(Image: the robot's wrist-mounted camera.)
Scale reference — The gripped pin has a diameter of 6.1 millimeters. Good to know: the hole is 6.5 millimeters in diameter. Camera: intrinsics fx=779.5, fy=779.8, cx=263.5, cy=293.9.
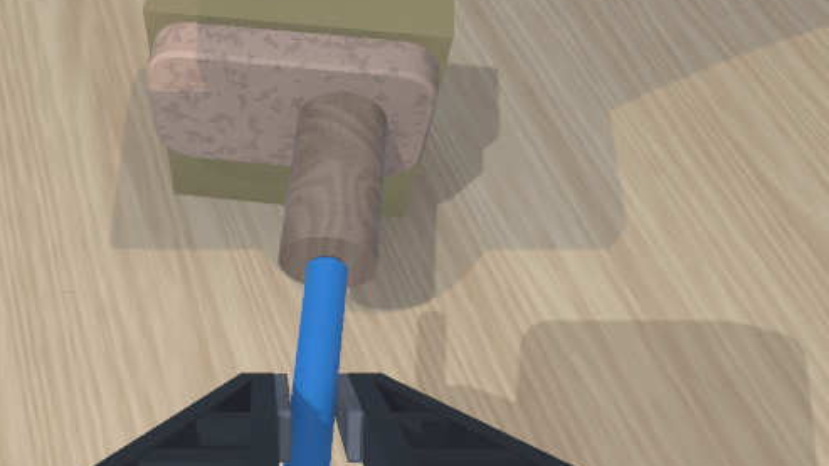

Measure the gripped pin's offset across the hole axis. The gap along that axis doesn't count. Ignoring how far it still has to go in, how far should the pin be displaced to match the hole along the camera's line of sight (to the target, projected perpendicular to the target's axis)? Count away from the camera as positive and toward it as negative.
+25.5 mm
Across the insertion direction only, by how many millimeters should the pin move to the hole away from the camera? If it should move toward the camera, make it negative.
+25.5 mm
